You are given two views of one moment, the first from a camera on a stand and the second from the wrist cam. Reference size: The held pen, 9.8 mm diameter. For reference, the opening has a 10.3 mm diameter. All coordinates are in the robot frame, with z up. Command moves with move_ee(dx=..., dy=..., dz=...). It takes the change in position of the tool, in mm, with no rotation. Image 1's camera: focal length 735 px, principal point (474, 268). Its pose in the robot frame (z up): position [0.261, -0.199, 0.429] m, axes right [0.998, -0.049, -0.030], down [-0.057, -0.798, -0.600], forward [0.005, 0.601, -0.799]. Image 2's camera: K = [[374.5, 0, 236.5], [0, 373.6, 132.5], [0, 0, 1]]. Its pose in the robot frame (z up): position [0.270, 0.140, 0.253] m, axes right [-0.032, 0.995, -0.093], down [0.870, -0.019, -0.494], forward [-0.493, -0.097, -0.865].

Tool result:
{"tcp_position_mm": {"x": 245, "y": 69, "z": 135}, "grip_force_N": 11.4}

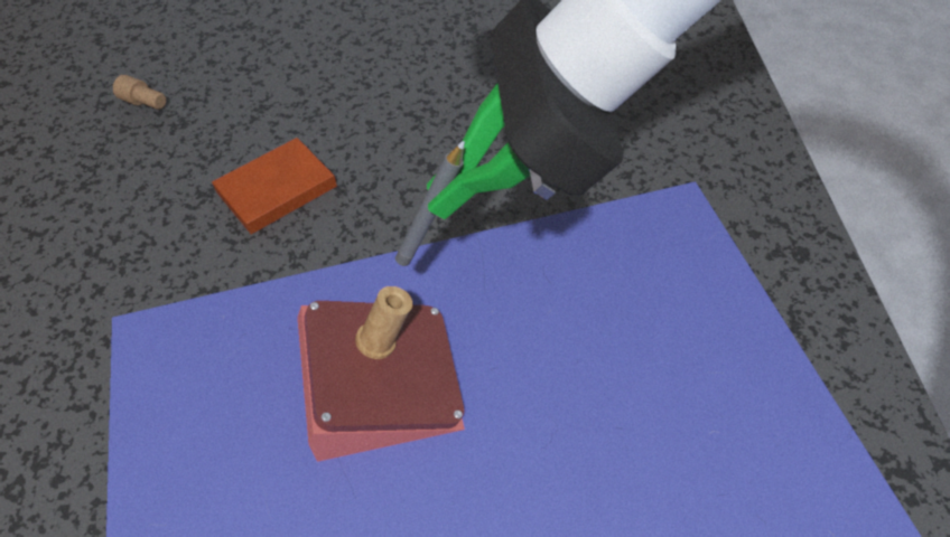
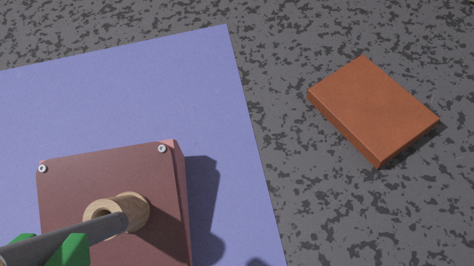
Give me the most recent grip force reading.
11.4 N
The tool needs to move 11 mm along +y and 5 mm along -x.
move_ee(dx=-5, dy=11, dz=0)
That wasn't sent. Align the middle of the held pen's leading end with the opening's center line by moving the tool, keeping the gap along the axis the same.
move_ee(dx=1, dy=-15, dz=0)
